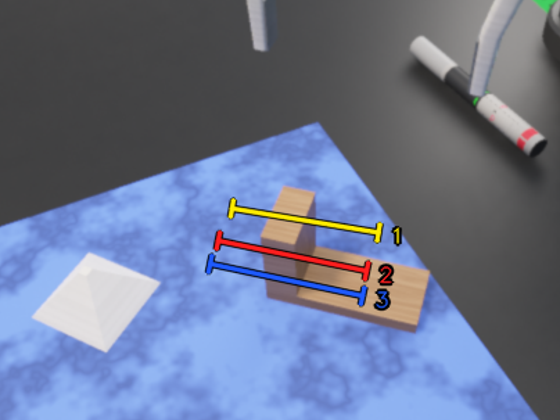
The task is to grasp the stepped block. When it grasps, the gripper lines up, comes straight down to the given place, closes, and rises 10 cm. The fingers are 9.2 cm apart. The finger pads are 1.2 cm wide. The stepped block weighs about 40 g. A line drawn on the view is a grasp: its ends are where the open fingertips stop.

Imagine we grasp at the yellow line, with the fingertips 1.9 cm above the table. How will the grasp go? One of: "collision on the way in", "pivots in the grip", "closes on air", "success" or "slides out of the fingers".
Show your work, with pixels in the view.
Open fingertips: [232, 208] and [378, 232]
Way in: clear.
Between the pads: nothing. They close 0.3 cm to the side of it.
Answer: closes on air
